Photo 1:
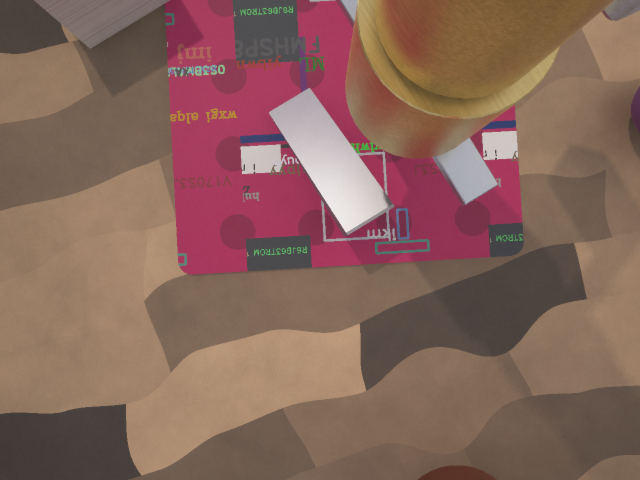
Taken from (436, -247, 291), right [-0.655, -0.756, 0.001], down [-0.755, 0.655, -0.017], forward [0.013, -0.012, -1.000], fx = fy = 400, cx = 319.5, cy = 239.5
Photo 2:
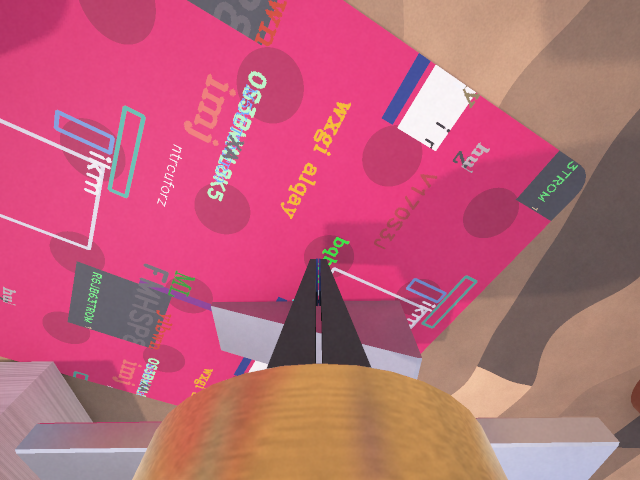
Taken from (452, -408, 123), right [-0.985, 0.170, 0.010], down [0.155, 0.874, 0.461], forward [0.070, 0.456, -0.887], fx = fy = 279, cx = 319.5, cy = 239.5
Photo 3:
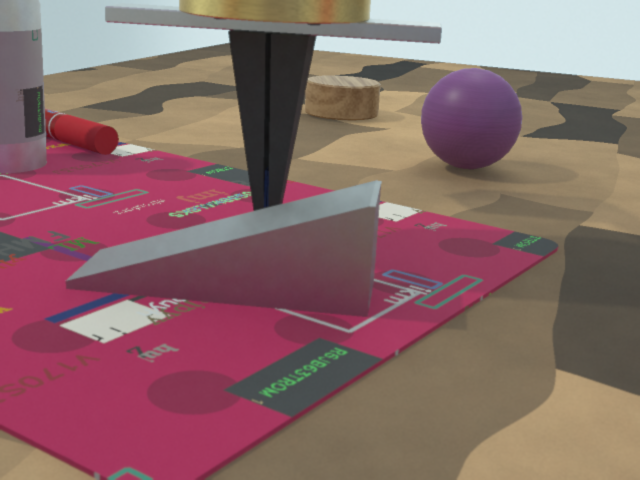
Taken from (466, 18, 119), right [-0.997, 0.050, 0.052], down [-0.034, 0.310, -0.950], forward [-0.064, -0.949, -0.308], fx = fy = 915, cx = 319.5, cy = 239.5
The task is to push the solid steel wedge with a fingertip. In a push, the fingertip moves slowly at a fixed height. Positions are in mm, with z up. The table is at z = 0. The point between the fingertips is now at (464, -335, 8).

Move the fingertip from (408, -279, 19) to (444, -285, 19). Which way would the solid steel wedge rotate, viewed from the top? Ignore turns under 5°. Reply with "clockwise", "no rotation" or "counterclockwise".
no rotation
